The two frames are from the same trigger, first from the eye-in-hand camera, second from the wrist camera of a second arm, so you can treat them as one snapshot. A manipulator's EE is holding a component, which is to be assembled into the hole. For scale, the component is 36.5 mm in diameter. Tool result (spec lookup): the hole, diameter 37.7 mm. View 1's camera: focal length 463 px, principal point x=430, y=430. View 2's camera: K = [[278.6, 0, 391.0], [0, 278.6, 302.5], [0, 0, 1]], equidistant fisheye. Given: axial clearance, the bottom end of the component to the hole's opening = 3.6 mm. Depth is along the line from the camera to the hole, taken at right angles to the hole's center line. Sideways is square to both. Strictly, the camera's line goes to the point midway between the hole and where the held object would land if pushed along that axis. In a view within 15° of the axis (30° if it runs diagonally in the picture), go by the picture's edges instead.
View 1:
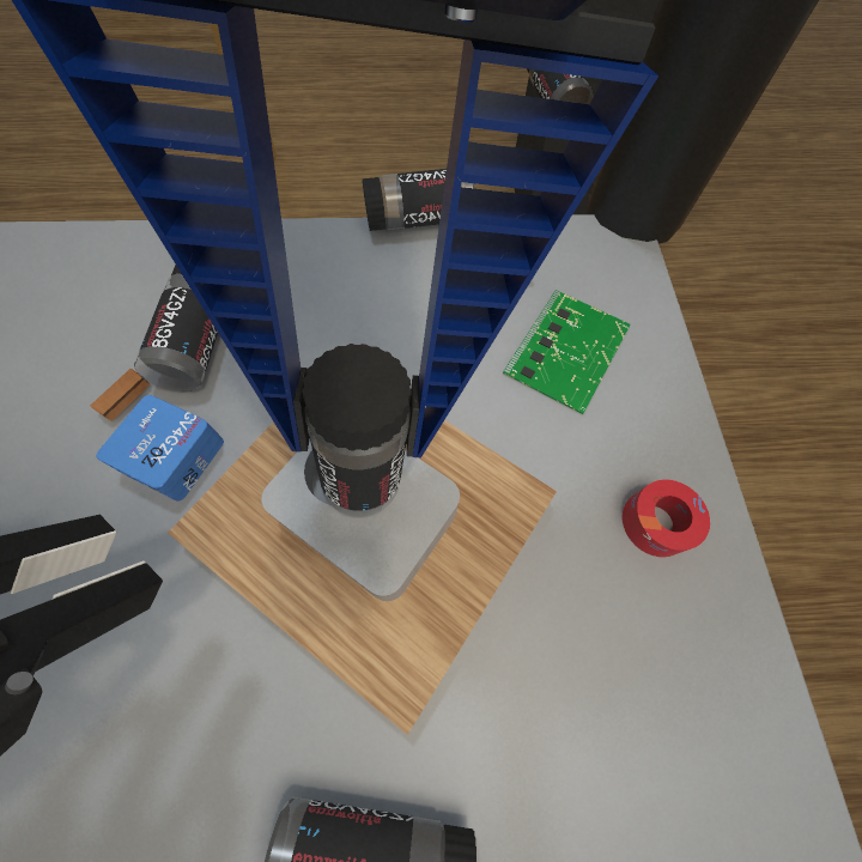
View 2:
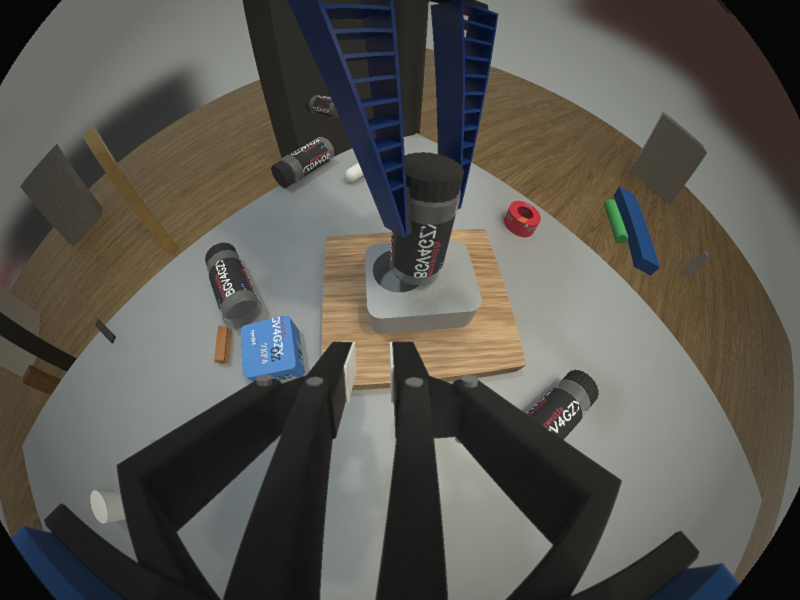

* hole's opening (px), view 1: x=343, y=468
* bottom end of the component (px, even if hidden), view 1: x=360, y=480
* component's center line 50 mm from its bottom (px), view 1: x=359, y=428
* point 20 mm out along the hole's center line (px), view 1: x=336, y=452
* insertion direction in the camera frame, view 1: [-0.02, 0.42, 0.91]
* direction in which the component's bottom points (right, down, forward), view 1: [-0.12, 0.48, 0.87]
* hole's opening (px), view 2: x=399, y=269
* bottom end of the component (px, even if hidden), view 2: x=415, y=266
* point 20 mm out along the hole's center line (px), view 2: x=399, y=252
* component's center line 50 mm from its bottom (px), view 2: x=424, y=209
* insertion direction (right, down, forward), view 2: [0.00, 0.47, 0.88]
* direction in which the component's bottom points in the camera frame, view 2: [-0.04, 0.57, 0.82]
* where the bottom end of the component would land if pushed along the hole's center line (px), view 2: x=415, y=269
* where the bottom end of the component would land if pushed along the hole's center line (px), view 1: x=361, y=482
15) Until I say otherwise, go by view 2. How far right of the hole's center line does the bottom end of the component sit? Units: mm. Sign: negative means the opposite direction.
11.6
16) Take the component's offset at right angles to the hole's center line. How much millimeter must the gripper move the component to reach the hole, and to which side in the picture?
11.6 mm to the left
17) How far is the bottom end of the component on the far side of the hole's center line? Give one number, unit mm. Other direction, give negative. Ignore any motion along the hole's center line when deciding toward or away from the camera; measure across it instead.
1.5
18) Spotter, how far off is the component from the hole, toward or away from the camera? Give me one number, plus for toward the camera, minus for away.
-1.5 mm
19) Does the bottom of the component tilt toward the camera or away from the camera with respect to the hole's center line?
toward
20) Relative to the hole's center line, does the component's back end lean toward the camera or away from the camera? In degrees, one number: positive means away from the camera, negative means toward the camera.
7
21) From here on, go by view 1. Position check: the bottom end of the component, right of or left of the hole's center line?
right
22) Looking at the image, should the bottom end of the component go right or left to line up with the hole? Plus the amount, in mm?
left, 5.3 mm
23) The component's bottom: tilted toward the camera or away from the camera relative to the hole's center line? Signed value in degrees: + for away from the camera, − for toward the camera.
-1
